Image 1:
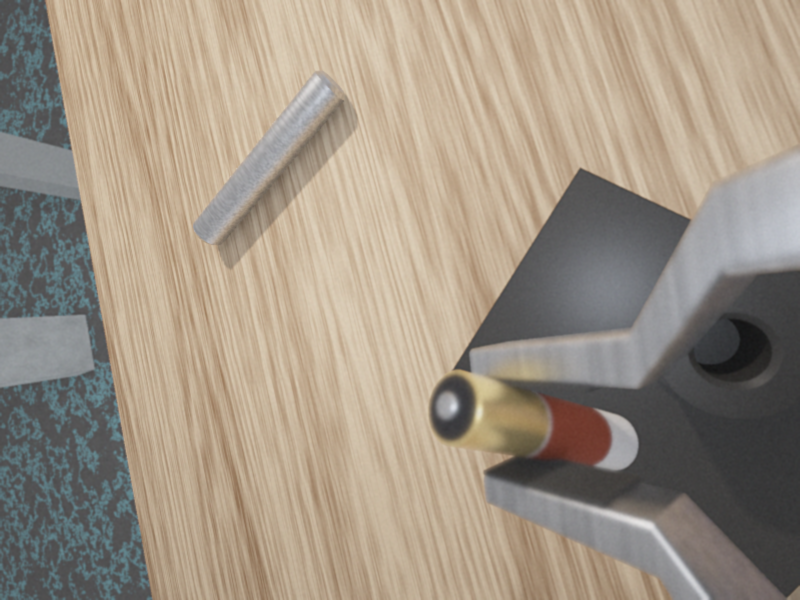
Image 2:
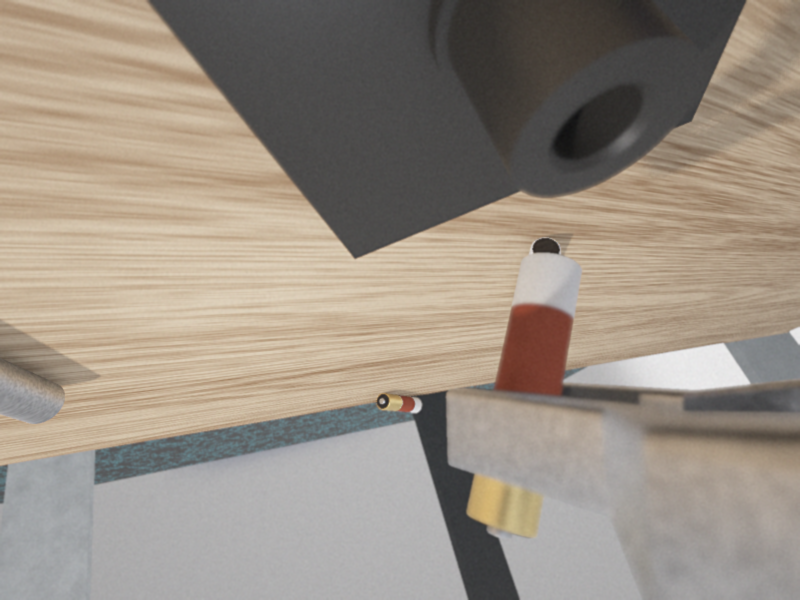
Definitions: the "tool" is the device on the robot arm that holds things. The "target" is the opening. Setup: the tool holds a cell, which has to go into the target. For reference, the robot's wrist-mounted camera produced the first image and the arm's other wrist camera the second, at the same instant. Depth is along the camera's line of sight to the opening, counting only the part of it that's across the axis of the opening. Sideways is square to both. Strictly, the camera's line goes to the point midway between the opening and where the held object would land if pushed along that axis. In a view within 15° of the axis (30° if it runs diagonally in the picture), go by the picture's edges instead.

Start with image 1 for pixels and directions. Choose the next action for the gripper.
Tilt the cell's tail end 28 deg right and 17 deg down in the image, pivoting on its leading end. Move the cell 20.3 mm right and 18.5 mm up in the image. Then guide it straight in.
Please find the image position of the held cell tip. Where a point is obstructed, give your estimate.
[611, 441]
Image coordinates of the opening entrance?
[733, 351]
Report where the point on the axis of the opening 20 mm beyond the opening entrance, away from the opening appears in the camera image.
[768, 368]
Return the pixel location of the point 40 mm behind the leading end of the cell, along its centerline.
[470, 411]
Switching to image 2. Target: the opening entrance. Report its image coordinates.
[601, 132]
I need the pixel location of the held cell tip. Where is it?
[551, 265]
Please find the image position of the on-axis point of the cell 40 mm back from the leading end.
[506, 498]
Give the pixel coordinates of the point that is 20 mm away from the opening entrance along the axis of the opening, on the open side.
[689, 258]
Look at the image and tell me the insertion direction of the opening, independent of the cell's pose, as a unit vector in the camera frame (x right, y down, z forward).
[-0.28, -0.85, 0.44]
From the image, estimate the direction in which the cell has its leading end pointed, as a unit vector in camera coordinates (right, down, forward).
[0.28, -0.91, 0.31]
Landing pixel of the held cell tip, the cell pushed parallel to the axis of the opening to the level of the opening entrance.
[542, 248]
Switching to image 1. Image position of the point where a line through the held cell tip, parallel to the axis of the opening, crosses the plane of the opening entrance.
[611, 435]
